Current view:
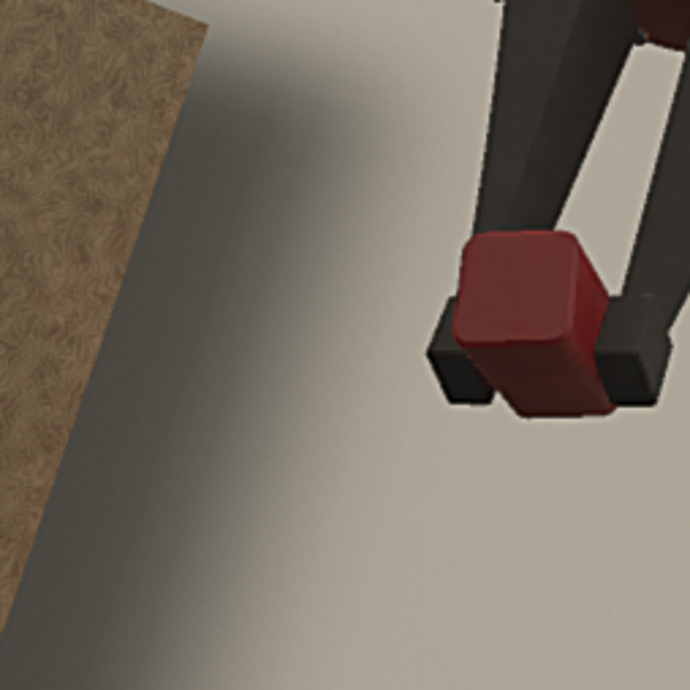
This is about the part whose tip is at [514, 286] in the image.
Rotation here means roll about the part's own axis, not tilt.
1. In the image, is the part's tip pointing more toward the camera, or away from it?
toward

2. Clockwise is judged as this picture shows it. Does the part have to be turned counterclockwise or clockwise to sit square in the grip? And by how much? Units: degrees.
4 deg clockwise

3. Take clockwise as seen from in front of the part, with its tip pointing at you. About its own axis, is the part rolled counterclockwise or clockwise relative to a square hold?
counterclockwise

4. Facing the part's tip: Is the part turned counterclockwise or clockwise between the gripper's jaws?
counterclockwise

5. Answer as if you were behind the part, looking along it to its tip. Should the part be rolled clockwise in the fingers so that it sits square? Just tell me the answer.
no
